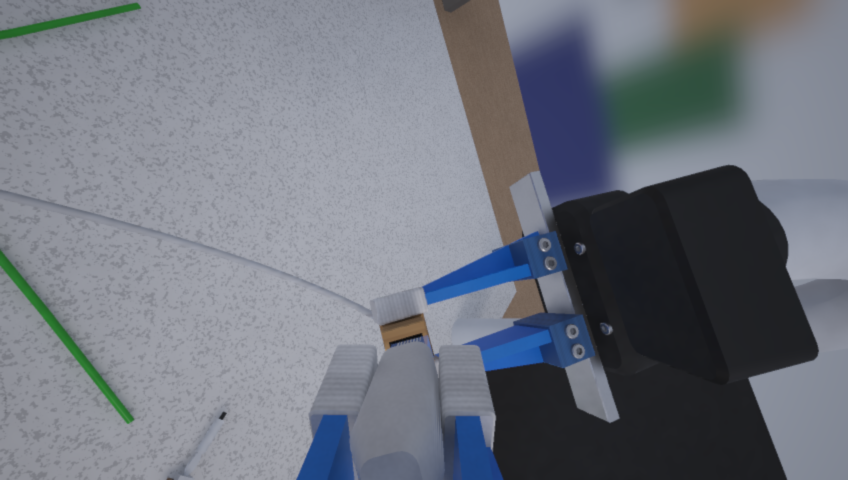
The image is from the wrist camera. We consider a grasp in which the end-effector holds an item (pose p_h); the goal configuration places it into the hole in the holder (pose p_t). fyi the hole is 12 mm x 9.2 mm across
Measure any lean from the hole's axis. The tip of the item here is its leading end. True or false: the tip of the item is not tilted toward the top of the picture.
False
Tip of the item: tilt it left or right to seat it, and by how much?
Left by 6°
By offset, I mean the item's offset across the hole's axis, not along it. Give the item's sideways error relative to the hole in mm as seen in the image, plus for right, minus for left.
+0.9 mm
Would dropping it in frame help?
Yes
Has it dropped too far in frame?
No
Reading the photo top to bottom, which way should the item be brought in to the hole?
Toward the bottom
